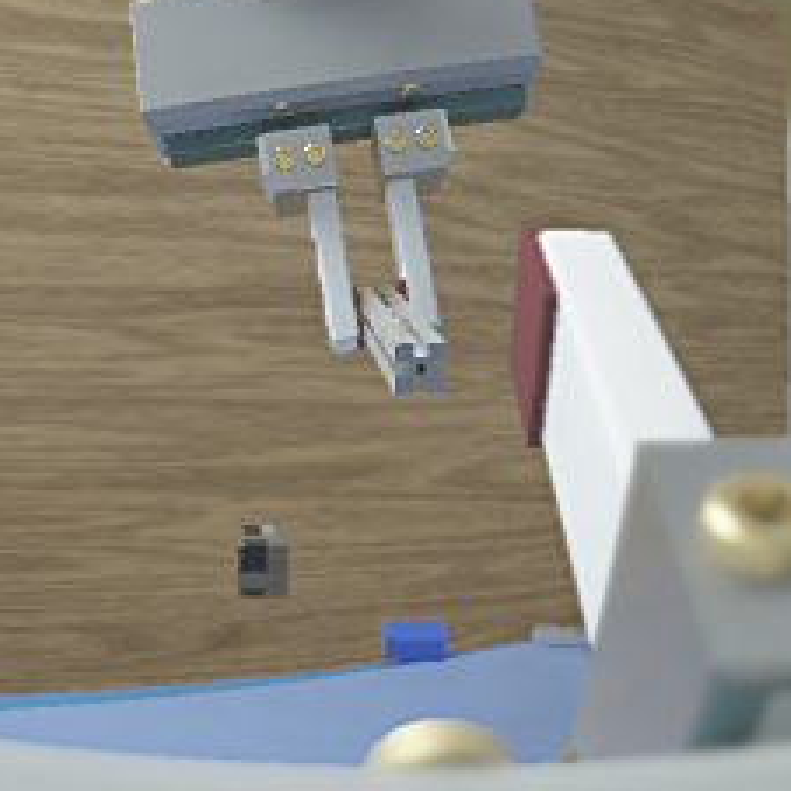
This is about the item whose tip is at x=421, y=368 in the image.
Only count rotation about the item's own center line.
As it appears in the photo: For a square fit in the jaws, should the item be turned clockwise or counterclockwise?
counterclockwise
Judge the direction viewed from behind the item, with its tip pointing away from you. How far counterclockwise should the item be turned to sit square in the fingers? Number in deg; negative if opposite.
-8
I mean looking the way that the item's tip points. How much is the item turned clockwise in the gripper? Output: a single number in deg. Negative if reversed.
-8
